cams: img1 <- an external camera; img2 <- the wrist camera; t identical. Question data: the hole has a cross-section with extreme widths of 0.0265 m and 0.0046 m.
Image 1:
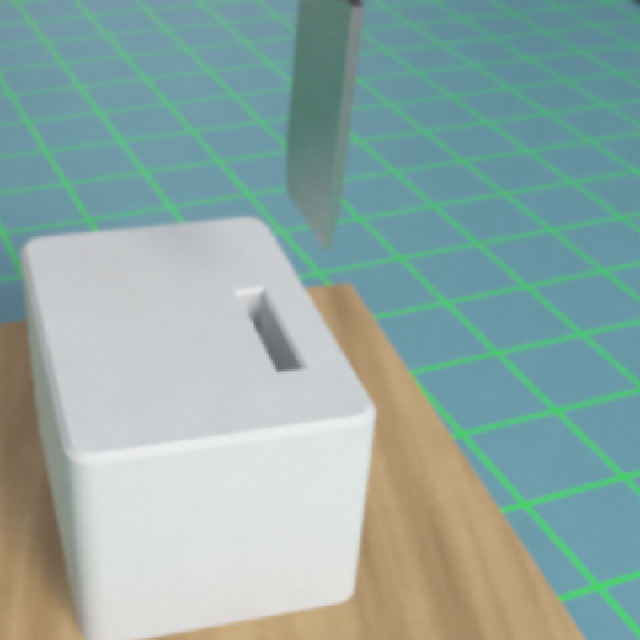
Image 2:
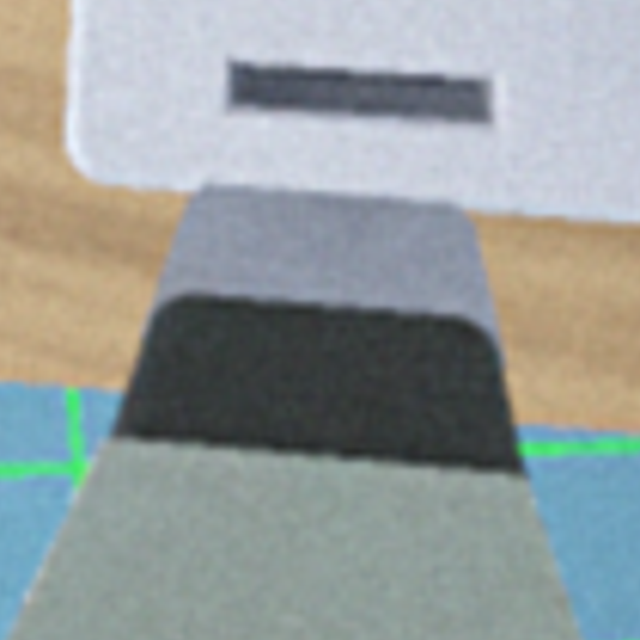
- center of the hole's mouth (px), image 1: [269, 327]
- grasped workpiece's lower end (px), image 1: [307, 219]
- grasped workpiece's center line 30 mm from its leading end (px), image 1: [325, 42]
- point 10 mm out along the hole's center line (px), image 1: [271, 279]
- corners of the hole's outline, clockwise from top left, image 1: [238, 291], [261, 288], [303, 366], [277, 369]
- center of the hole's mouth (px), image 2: [363, 94]
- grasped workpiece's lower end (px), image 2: [330, 197]
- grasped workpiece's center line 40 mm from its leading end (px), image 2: [320, 369]
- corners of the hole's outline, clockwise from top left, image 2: [231, 62], [498, 79], [495, 126], [229, 108]
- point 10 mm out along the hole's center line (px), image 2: [363, 113]
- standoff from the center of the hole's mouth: 23 mm
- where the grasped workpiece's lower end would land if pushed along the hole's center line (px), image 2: [333, 142]
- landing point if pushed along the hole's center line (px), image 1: [299, 331]

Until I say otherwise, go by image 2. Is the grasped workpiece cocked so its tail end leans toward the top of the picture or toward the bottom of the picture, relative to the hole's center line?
down

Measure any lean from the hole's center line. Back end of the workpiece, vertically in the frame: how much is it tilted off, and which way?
2°, down

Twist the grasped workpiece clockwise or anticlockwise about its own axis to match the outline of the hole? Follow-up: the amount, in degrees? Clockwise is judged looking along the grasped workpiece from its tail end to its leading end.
0 degrees

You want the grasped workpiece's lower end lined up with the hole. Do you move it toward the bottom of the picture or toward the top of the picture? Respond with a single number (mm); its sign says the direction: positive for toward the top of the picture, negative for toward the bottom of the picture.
+5

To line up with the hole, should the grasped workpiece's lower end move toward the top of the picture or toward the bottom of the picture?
up

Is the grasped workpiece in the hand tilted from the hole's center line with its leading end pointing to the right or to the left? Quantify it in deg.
0 degrees
